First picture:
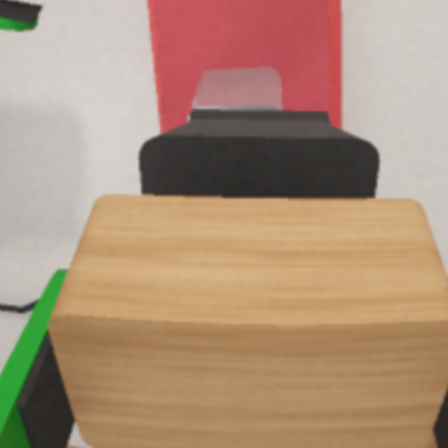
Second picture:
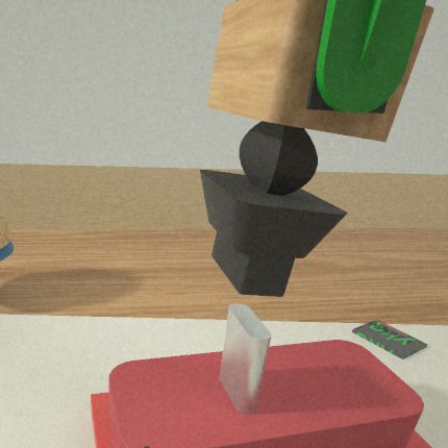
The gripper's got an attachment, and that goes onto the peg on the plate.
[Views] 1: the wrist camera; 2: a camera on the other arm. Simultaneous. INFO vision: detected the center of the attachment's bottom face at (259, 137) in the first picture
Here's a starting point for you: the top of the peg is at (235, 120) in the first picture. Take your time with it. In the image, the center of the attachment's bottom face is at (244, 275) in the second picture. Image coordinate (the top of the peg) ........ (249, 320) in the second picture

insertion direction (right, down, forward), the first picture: [0.03, -0.30, 0.95]
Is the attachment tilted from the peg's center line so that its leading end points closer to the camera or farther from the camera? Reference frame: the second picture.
closer
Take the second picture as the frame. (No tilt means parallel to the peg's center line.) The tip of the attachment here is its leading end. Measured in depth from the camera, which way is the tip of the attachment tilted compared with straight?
Toward the camera
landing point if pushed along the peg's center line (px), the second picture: (239, 311)
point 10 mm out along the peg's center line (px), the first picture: (233, 137)
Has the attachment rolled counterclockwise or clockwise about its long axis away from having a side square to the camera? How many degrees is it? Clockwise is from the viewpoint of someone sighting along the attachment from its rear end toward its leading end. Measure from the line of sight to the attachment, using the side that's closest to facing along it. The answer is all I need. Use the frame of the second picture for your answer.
counterclockwise, 24.8°
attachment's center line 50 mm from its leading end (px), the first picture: (256, 302)
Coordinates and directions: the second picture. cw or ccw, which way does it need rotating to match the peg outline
ccw
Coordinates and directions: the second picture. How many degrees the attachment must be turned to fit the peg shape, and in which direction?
3.5° counterclockwise
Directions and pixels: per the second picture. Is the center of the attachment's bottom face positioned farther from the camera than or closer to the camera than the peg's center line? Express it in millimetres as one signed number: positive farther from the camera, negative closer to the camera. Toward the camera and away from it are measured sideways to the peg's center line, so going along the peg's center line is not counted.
+5
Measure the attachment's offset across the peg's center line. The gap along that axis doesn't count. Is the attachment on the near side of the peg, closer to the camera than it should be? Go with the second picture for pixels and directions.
No
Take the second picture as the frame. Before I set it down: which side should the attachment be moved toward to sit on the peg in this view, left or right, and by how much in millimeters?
Right, 4 millimeters
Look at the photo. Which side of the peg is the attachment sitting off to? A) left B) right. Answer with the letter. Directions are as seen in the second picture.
A
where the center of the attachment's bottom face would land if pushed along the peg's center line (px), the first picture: (259, 115)
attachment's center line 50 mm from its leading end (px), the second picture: (289, 97)
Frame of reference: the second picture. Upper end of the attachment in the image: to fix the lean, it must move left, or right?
left
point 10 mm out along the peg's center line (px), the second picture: (253, 291)
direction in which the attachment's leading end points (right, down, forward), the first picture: [0.03, -0.40, 0.92]
